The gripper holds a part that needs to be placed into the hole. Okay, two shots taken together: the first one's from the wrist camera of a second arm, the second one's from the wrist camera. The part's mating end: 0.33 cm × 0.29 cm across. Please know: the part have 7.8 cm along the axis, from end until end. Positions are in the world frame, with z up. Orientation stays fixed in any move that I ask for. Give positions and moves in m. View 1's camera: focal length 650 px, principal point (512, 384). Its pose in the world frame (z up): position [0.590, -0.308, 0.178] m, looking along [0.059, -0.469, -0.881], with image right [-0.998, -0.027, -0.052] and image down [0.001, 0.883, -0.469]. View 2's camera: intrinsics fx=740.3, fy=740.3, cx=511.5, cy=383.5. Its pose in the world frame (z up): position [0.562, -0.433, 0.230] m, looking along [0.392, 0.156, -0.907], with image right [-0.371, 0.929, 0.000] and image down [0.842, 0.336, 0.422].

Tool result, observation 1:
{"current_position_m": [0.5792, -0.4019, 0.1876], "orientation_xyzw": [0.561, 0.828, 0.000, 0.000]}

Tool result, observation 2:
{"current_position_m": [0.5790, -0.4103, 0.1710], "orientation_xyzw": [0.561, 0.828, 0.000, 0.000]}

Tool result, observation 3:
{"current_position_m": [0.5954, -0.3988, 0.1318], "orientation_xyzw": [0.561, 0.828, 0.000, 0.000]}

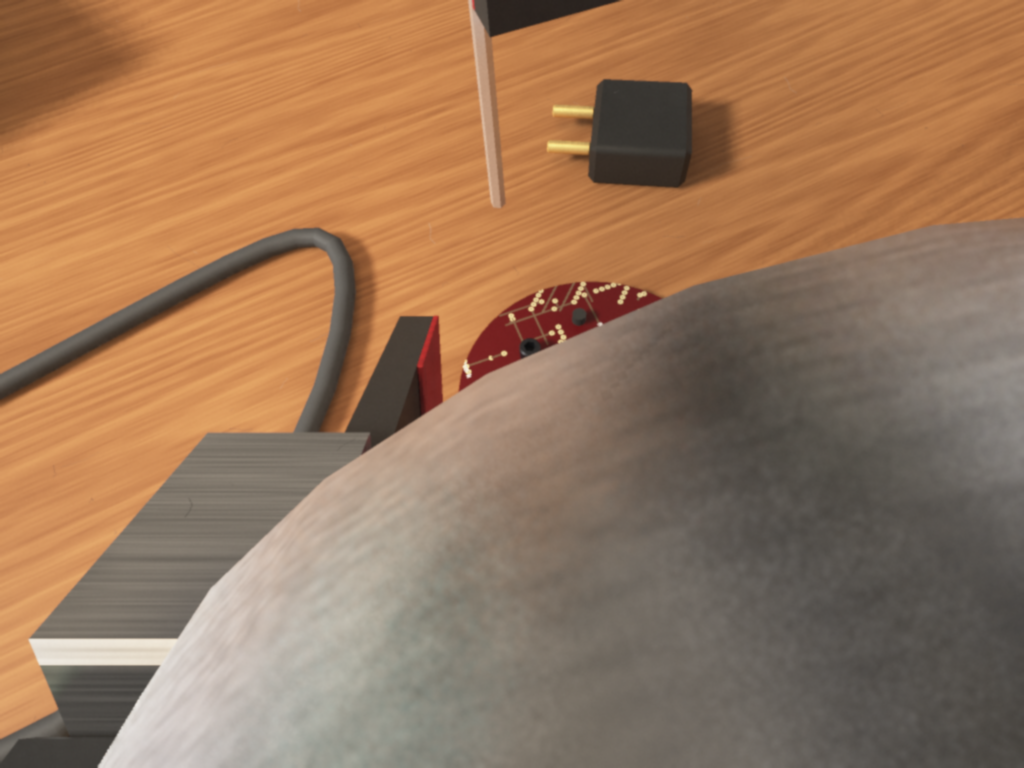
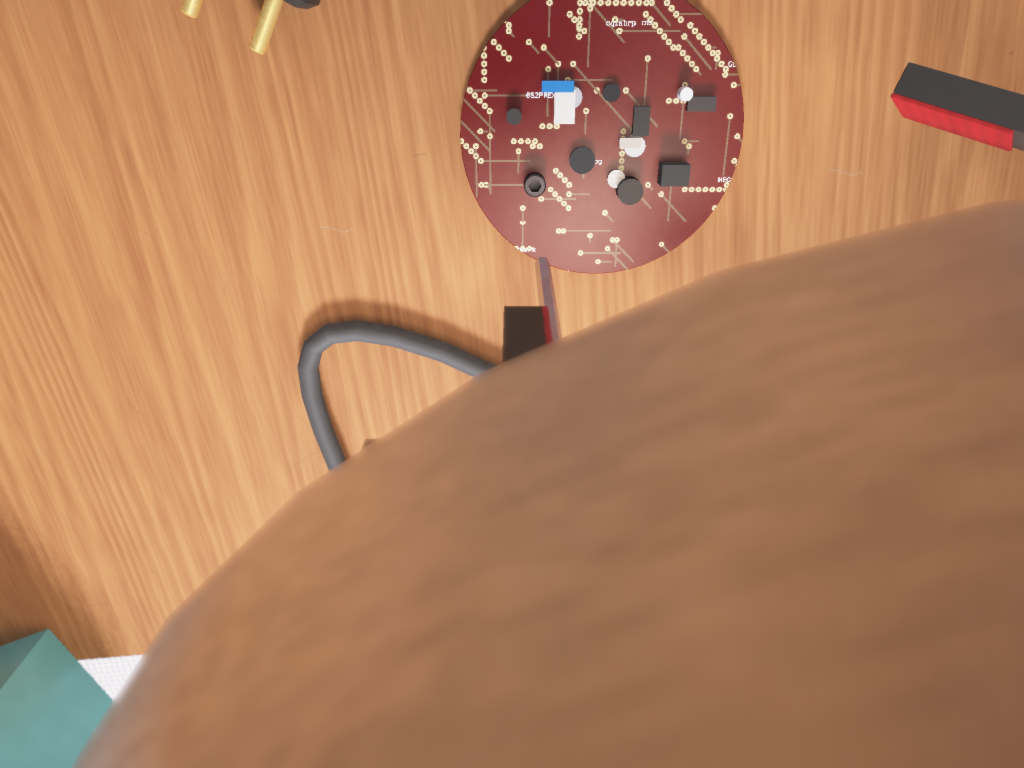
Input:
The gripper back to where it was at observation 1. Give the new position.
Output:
[0.5792, -0.4019, 0.1876]
